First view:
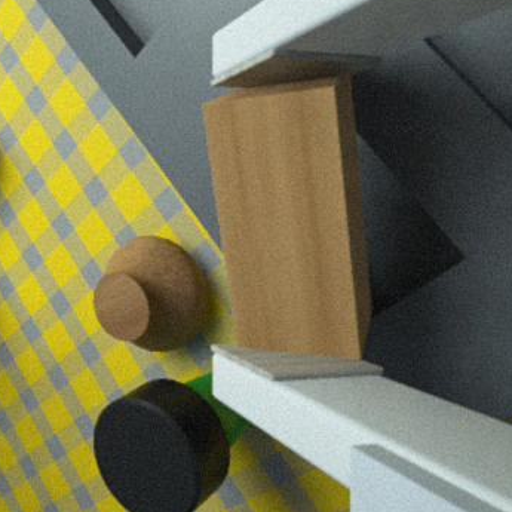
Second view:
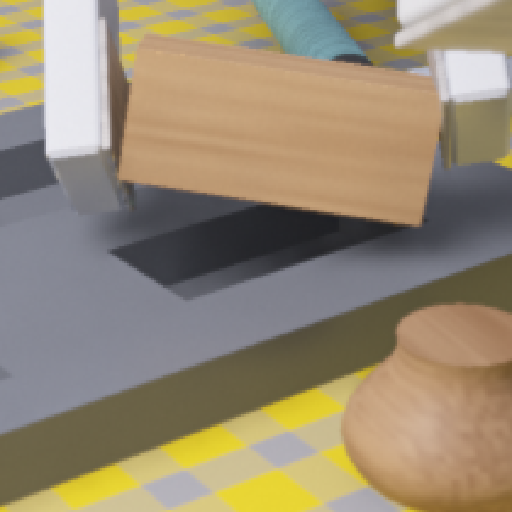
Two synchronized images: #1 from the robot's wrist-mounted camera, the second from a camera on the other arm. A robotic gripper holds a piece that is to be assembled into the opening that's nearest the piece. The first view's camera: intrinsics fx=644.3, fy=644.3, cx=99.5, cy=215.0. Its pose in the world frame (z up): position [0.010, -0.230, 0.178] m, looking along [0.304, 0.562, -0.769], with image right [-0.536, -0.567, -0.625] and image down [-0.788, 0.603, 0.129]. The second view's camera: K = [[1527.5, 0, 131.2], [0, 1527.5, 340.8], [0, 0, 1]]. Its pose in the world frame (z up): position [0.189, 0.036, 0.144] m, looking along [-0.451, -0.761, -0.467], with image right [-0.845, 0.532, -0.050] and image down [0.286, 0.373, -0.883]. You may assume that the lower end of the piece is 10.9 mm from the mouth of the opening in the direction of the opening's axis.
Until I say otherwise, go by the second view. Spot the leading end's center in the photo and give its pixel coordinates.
(267, 188)

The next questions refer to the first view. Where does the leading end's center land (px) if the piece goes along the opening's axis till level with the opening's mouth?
(320, 195)

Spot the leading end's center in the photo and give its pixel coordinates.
(302, 200)

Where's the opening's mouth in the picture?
(333, 195)

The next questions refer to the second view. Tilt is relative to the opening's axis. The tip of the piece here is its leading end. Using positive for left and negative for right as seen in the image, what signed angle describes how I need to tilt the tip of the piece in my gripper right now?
-10°

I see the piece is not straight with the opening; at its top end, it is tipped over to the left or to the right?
It is tipped to the right.

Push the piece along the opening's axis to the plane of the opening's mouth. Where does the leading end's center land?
(268, 242)

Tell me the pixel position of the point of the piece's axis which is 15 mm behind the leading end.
(281, 108)

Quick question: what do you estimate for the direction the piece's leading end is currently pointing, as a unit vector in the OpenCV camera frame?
[-0.14, 0.94, 0.31]

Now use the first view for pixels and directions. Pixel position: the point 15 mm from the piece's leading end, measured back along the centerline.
(289, 220)

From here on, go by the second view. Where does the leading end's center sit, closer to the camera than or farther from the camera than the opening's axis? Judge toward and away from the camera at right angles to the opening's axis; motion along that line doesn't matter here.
closer

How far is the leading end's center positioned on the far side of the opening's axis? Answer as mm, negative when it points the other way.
-3.2

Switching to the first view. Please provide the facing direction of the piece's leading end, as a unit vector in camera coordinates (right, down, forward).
[0.45, -0.29, 0.84]

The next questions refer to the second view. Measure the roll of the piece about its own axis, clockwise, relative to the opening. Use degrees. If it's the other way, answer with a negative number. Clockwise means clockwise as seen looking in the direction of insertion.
37

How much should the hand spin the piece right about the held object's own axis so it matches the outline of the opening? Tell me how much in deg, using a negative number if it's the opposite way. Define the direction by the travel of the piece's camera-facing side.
37

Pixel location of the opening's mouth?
(268, 235)

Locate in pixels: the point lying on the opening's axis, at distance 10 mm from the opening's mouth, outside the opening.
(268, 186)

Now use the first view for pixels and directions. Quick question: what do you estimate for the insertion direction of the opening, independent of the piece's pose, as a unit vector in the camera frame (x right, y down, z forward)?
[0.63, -0.13, 0.77]

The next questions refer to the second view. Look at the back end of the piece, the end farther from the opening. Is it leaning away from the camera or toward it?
Away

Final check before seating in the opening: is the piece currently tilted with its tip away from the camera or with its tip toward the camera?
It is tilted with its tip 11° toward the camera.
